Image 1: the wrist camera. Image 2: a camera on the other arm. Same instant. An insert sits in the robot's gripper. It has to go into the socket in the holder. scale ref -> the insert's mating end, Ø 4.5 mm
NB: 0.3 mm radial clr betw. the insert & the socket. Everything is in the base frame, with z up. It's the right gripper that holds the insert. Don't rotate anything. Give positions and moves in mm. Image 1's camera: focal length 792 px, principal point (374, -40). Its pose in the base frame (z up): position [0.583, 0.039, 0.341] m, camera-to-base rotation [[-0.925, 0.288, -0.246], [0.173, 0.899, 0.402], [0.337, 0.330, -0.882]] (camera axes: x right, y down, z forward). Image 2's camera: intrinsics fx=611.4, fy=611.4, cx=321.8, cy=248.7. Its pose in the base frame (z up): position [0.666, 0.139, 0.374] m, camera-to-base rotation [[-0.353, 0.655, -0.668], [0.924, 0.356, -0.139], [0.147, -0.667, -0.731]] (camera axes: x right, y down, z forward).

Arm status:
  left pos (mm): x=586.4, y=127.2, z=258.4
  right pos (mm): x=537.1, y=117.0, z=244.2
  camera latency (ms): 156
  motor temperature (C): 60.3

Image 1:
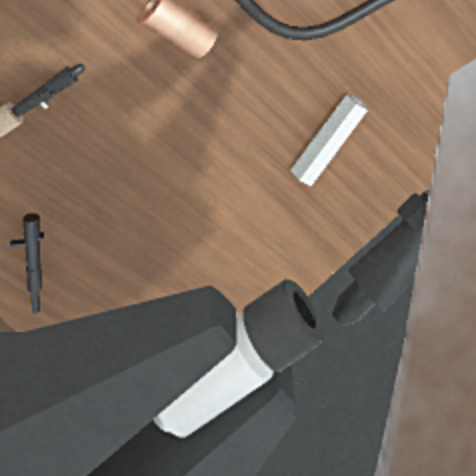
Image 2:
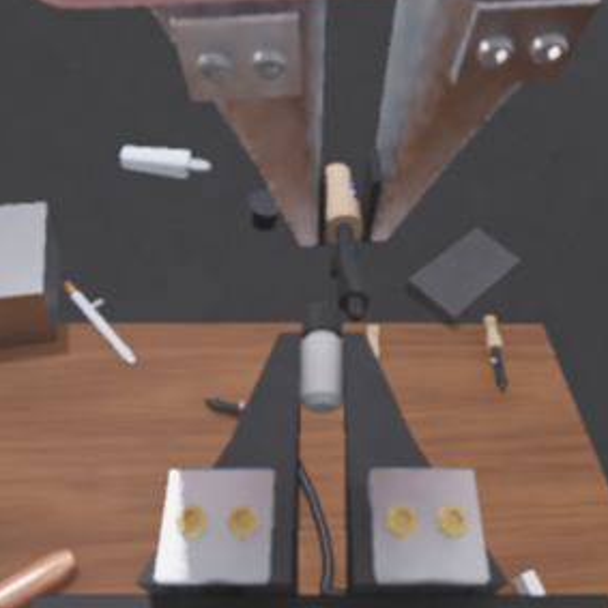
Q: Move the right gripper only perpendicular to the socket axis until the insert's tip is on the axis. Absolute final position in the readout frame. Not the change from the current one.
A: x=540.7, y=108.9, z=247.8
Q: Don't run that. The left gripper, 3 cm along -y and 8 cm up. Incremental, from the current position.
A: x=0.0, y=-30.0, z=80.0
